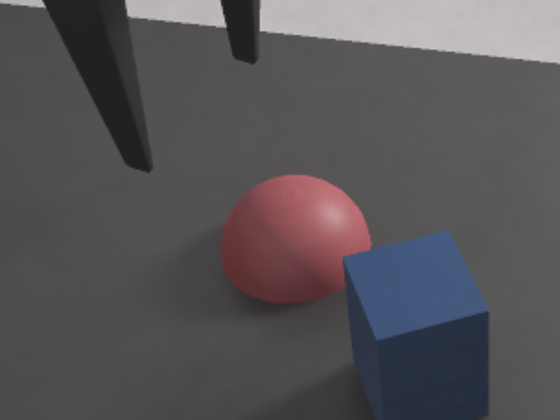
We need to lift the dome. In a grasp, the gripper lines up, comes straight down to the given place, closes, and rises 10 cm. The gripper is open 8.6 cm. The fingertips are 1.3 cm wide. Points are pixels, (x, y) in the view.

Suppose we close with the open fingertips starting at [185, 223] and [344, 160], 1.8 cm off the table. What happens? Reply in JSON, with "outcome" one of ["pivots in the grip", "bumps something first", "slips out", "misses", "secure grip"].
{"outcome": "slips out"}
